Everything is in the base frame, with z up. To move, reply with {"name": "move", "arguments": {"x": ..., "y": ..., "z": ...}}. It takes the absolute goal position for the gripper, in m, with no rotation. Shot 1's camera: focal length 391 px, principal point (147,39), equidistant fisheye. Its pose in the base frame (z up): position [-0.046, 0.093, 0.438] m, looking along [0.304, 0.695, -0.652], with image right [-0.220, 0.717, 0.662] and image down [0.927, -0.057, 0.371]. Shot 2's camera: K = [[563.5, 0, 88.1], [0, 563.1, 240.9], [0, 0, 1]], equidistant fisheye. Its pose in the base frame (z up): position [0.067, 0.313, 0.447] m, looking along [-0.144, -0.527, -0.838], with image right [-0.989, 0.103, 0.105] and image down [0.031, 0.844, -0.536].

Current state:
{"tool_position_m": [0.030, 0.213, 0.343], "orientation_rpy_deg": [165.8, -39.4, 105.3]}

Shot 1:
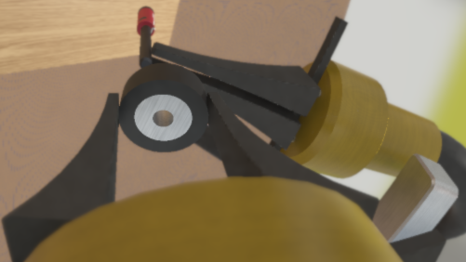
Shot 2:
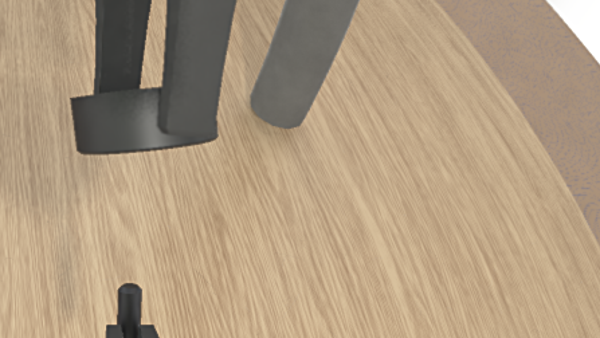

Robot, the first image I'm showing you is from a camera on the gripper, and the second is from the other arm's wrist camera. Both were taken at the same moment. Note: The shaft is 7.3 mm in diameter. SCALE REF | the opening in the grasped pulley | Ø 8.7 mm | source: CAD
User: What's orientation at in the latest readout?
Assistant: [165.8, -39.4, 105.3]
